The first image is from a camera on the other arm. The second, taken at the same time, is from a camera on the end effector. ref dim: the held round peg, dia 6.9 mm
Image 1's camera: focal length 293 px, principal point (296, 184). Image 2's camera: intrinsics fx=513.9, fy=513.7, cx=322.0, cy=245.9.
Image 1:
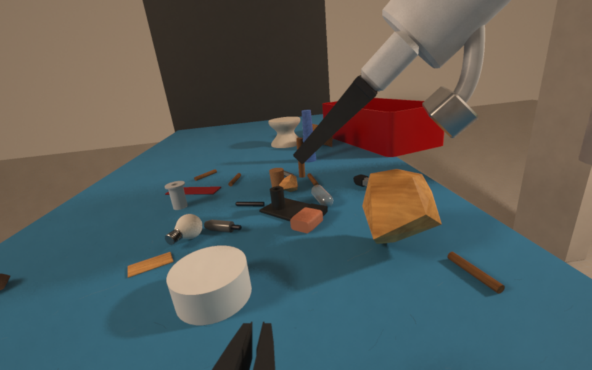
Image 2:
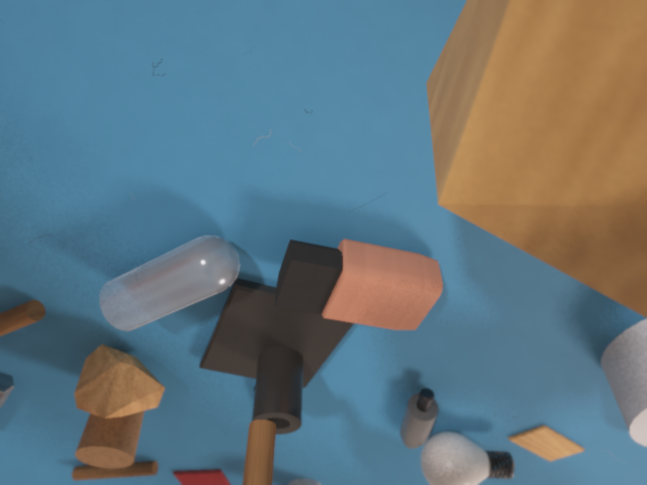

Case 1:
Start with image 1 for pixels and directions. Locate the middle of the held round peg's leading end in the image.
(302, 176)
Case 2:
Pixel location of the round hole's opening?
(276, 188)
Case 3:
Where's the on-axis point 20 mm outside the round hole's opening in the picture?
(274, 172)
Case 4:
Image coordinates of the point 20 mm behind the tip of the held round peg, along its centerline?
(301, 159)
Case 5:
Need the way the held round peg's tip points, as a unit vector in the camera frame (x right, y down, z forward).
[0.08, 0.93, 0.36]
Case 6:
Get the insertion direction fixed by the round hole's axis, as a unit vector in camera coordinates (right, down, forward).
[0.10, 0.93, 0.36]
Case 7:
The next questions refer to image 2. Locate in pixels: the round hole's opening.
(276, 423)
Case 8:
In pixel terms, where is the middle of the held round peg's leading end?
(262, 425)
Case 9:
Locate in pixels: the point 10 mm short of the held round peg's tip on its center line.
(259, 465)
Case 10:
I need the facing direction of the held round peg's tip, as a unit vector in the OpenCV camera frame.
[0.01, -0.71, 0.70]
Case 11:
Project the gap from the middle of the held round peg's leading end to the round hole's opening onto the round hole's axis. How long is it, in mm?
15.5 mm
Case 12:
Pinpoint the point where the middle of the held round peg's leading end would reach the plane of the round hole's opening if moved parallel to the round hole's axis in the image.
(267, 371)
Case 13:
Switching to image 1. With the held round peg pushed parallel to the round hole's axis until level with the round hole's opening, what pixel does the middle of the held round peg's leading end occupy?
(303, 189)
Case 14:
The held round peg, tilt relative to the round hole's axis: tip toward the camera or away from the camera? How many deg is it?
0 deg
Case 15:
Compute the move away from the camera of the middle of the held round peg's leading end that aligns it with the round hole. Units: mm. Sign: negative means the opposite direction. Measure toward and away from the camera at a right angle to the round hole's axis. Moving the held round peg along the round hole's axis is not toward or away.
11.3
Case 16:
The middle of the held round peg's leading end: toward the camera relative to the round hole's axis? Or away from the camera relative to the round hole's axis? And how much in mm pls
11.3 mm toward
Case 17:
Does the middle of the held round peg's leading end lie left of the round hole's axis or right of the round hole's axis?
right
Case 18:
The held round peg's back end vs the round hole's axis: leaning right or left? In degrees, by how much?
1 deg right
